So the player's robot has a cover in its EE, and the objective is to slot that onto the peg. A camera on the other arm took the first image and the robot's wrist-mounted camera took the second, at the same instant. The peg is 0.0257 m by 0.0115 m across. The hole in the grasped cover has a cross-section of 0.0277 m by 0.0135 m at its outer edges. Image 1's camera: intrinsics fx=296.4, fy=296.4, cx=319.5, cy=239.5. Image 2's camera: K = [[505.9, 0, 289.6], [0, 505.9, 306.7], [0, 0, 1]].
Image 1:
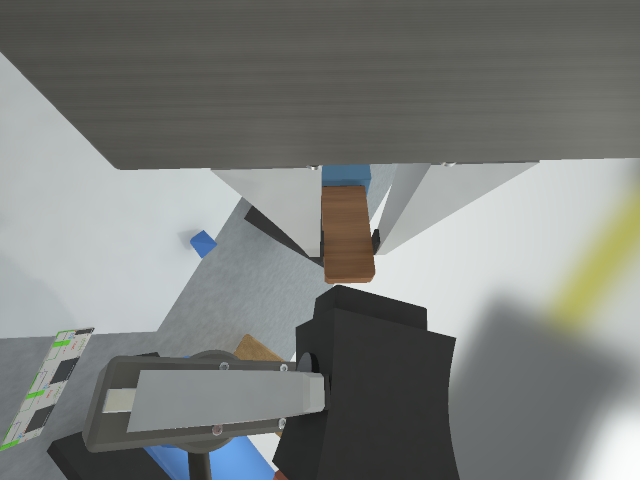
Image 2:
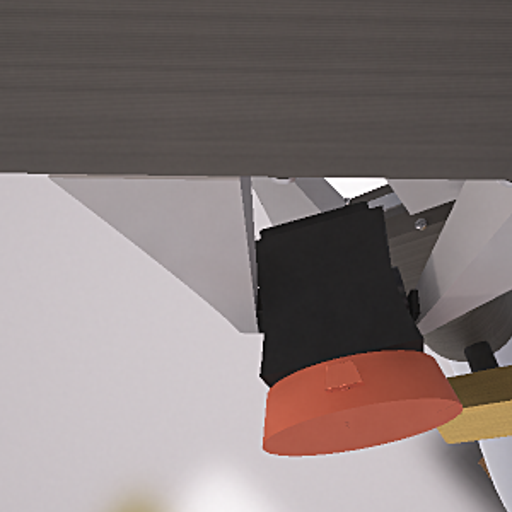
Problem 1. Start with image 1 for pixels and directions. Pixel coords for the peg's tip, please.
[349, 280]
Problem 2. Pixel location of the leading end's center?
[369, 303]
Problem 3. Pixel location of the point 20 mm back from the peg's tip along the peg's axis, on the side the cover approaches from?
[352, 320]
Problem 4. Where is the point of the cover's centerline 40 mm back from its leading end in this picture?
[361, 431]
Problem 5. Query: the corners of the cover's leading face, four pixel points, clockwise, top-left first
[314, 298], [337, 283], [428, 308], [394, 318]
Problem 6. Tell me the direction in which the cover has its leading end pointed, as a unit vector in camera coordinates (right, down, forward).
[0.14, -0.88, 0.46]
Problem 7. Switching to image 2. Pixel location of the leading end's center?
[318, 234]
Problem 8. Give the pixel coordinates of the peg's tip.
[248, 104]
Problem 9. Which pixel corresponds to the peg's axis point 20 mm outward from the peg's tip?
[245, 157]
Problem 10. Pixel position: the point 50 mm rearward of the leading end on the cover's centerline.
[348, 373]
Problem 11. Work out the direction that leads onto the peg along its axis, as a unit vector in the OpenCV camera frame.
[0.01, -0.90, 0.43]
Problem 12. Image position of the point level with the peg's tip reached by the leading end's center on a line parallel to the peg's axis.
[317, 181]
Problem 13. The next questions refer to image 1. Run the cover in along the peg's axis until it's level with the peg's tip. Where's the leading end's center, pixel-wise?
[363, 248]
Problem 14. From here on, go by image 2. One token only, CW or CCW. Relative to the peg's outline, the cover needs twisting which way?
CCW
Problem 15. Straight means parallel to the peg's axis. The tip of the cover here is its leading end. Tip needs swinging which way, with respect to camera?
Toward the camera.
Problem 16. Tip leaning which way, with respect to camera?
Away from the camera.
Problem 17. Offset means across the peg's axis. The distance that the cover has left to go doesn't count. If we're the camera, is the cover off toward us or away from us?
away from us
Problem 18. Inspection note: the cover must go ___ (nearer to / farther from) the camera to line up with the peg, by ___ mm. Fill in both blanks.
Nearer to, 34 mm
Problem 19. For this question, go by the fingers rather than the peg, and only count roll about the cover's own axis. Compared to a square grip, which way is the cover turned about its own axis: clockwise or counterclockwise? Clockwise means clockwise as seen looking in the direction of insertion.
counterclockwise
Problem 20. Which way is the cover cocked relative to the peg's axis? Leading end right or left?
left
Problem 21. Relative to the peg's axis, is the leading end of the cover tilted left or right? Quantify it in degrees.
left, 8.9 deg
